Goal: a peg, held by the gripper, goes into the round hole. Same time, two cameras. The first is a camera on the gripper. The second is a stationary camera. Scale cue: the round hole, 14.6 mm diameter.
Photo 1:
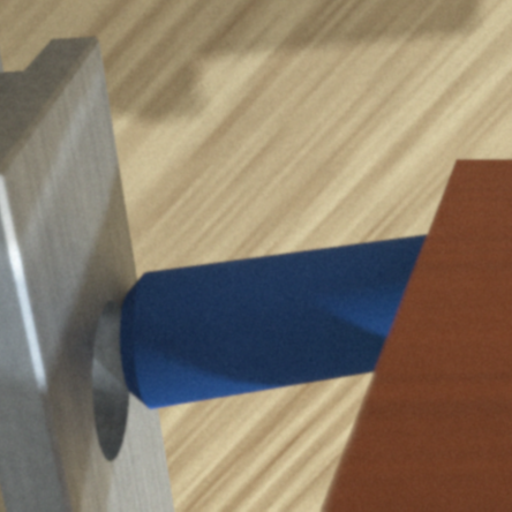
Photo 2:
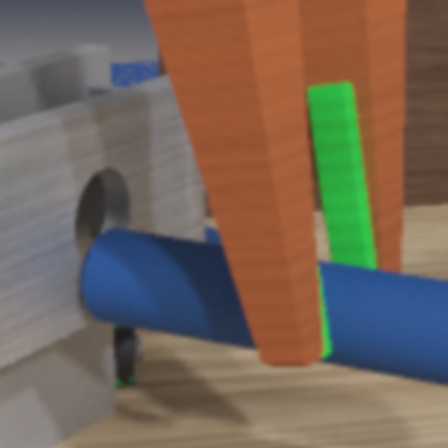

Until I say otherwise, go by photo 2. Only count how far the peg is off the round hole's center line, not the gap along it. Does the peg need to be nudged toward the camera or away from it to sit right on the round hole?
Toward it
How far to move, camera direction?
1 mm toward the camera.
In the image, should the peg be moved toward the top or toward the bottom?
Top
